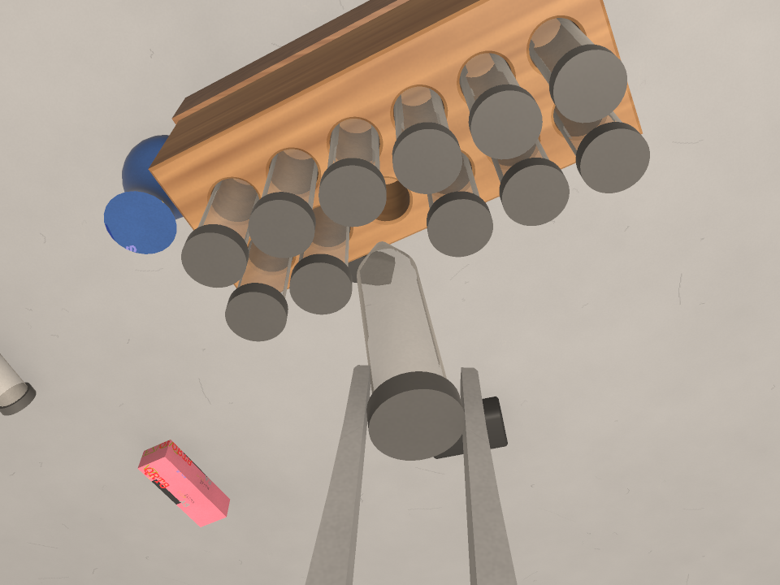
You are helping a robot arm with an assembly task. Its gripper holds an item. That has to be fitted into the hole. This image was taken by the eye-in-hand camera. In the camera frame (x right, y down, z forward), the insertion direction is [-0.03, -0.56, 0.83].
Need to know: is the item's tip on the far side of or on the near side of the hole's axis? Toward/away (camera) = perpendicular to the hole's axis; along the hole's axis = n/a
near side
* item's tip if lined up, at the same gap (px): x=389, y=279
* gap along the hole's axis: 49.2 mm
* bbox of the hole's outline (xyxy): [362, 179, 410, 222]
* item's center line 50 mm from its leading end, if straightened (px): x=385, y=364
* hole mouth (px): x=386, y=201
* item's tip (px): x=381, y=247
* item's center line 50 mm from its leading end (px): x=404, y=363

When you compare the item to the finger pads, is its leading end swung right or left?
left
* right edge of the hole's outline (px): x=410, y=200
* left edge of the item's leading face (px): x=374, y=248

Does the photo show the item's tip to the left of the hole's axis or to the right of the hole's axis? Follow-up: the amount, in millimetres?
left, 1.9 mm

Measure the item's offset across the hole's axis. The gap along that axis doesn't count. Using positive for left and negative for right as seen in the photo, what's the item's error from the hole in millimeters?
+1.9 mm
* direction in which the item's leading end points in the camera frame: [-0.11, -0.55, 0.83]
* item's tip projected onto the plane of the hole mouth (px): x=379, y=173

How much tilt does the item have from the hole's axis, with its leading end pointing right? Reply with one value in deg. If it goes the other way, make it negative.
-5

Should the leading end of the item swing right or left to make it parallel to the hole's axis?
right

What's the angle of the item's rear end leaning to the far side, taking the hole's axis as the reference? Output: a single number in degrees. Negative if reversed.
0

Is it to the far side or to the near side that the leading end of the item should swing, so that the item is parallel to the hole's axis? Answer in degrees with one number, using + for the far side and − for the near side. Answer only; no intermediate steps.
0
